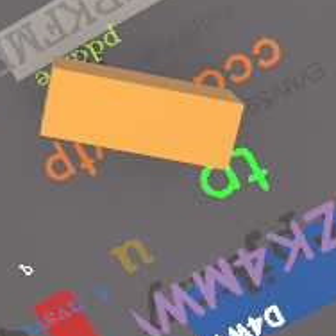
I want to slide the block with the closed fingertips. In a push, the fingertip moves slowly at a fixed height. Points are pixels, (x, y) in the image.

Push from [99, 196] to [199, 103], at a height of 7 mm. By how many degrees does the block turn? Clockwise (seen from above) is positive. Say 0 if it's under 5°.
-31
